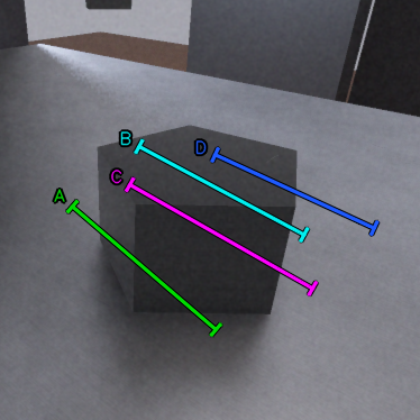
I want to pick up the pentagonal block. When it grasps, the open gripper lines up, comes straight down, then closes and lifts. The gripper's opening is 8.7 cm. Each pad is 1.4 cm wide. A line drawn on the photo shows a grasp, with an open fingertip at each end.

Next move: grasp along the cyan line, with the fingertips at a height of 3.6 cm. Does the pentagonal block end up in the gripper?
Yes.
